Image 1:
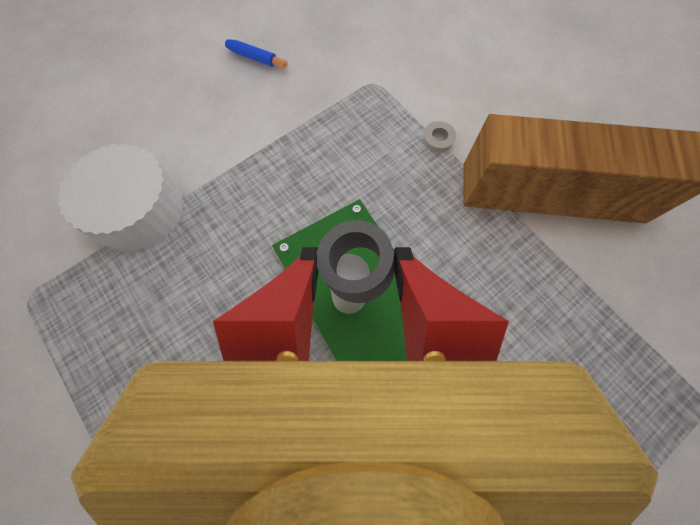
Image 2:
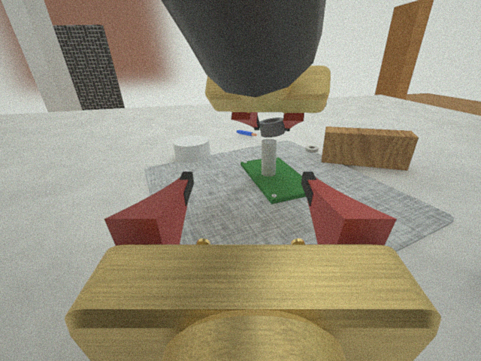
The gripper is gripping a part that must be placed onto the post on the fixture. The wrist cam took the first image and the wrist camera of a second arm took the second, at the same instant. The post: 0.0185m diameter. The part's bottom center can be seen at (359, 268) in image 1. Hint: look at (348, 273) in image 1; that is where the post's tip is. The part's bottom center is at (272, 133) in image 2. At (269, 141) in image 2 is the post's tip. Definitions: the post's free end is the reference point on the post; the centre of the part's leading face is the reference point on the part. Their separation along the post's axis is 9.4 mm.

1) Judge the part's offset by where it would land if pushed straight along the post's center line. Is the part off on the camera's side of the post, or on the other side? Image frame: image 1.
the camera's side
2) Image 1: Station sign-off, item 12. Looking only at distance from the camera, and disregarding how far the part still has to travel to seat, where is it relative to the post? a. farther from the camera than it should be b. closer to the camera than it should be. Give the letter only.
b
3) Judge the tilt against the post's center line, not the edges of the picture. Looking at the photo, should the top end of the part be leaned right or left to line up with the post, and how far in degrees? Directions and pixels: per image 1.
Right, 8°
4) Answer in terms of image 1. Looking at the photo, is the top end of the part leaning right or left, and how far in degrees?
Left, 8°
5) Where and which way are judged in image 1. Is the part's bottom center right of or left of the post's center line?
Right
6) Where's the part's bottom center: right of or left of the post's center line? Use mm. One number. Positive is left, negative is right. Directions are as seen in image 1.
-4.4
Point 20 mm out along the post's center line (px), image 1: (348, 258)
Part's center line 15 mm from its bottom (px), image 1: (354, 256)
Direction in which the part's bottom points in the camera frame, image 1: [0.15, 0.33, 0.93]
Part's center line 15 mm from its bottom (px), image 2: (271, 121)
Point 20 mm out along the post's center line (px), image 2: (269, 124)
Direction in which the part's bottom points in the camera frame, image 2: [0.17, 0.88, 0.43]
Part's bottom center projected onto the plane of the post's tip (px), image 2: (272, 141)
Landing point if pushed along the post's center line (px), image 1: (358, 275)
